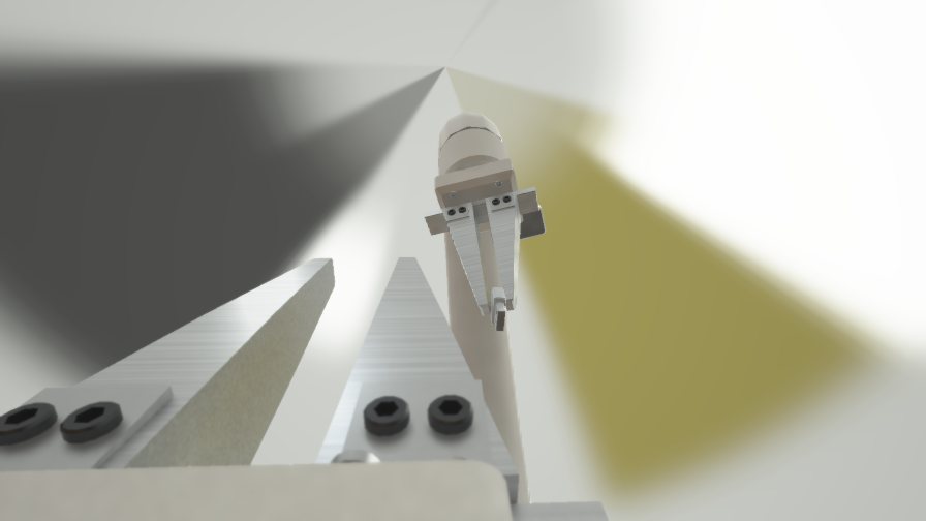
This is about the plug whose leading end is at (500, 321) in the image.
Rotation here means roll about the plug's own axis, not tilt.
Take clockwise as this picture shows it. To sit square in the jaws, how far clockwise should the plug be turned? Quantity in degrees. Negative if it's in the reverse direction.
-18

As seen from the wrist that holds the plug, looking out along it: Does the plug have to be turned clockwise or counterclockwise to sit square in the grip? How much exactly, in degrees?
18° clockwise
